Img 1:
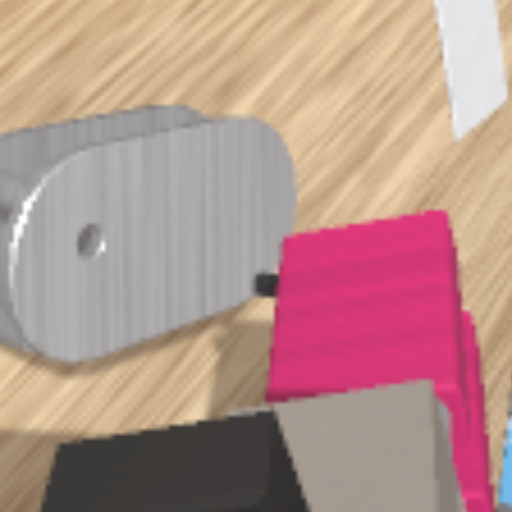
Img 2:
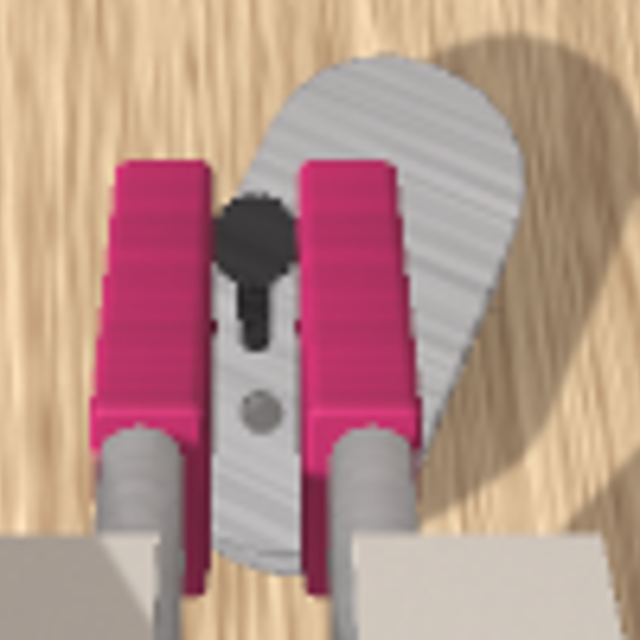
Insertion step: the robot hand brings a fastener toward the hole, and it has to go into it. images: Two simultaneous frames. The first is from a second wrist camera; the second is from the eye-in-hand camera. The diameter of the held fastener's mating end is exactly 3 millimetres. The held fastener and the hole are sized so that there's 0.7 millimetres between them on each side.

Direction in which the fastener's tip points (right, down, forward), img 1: [-0.87, -0.07, 0.49]
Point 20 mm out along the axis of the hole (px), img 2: (256, 366)
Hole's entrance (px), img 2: (262, 411)
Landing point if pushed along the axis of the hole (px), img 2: (264, 407)
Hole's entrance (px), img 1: (90, 241)
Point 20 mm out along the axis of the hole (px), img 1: (200, 270)
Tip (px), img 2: (255, 337)
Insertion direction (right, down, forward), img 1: [-0.81, -0.10, 0.58]
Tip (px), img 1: (259, 283)
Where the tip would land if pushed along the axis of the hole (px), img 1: (93, 240)
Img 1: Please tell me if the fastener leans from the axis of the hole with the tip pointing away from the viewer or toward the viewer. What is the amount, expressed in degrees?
Hard to tell from this view: somewhere between 18 deg toward and 49 deg away. I'd look again from closer, or from another side.
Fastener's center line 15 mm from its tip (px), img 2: (255, 274)
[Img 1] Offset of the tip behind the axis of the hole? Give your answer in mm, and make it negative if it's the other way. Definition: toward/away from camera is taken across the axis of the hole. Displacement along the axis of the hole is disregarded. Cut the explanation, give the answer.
0.4
